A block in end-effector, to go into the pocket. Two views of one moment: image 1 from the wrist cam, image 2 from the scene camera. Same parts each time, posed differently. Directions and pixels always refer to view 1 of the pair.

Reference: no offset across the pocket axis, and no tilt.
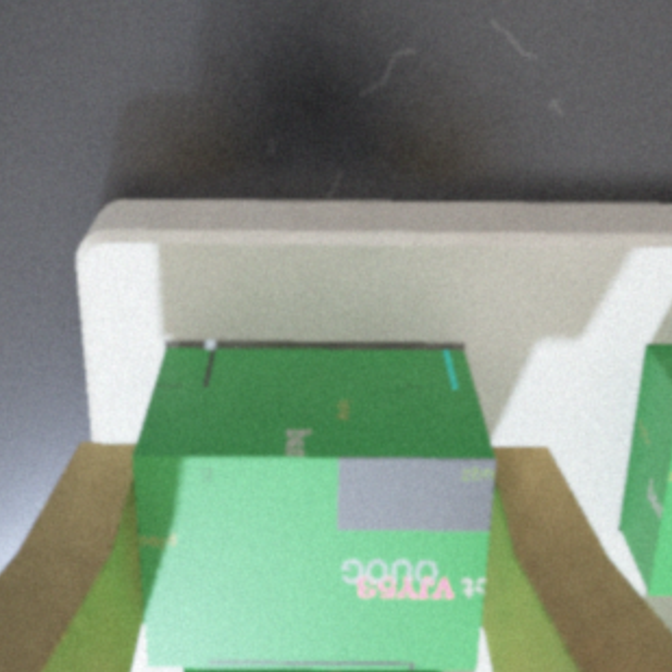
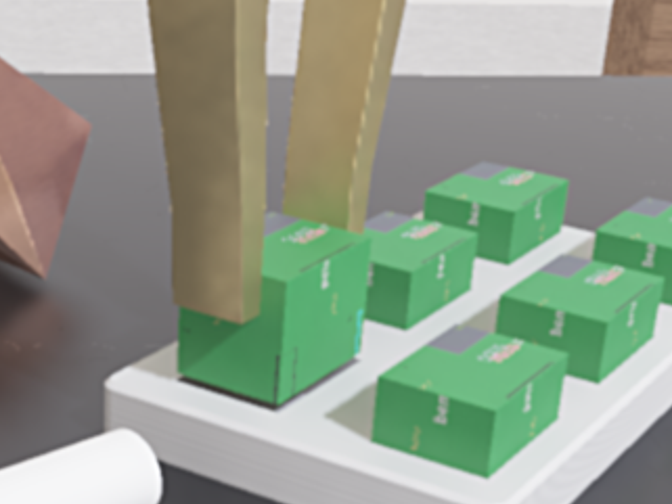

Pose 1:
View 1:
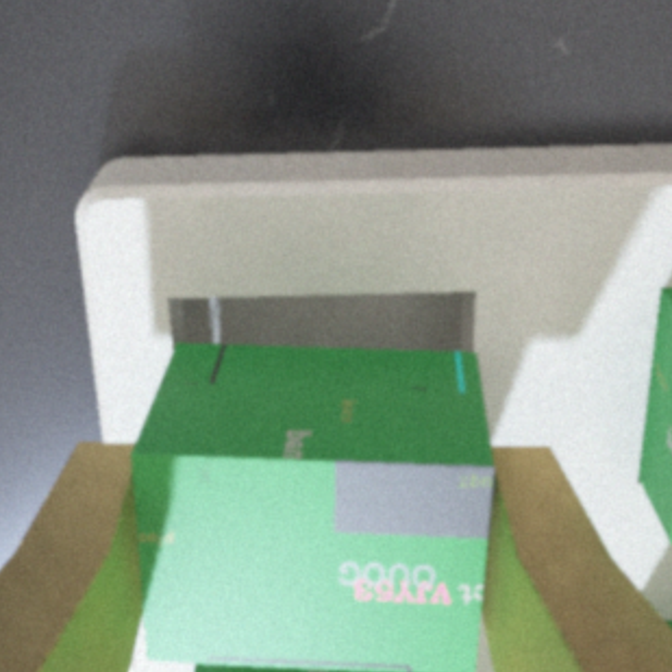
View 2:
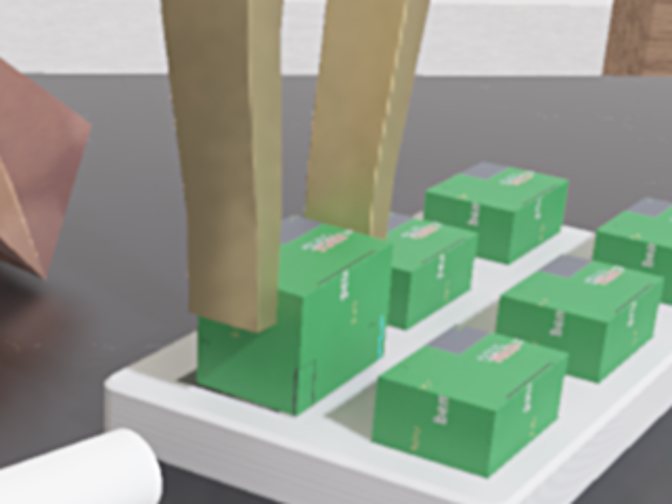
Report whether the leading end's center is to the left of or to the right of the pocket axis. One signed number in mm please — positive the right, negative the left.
0
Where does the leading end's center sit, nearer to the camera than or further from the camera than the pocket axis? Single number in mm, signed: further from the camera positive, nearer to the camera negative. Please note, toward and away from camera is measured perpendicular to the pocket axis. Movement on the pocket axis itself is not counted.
+6
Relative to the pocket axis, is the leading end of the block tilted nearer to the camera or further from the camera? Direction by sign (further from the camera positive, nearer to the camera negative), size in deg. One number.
0
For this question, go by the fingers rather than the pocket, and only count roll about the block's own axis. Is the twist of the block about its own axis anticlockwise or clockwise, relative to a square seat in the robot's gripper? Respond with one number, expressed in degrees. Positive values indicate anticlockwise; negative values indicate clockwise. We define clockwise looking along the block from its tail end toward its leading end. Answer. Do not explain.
0
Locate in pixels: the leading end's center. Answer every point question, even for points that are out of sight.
(324, 443)
